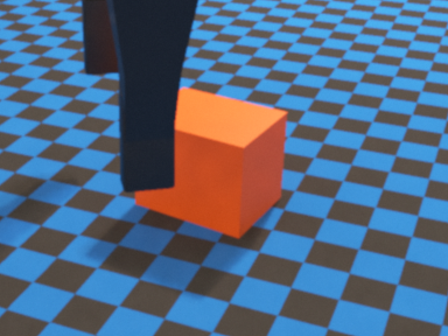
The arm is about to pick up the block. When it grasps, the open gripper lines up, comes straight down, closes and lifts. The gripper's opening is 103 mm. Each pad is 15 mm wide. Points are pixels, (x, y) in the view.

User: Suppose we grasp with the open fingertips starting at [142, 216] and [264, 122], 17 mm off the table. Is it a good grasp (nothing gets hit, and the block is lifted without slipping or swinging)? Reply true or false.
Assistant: true
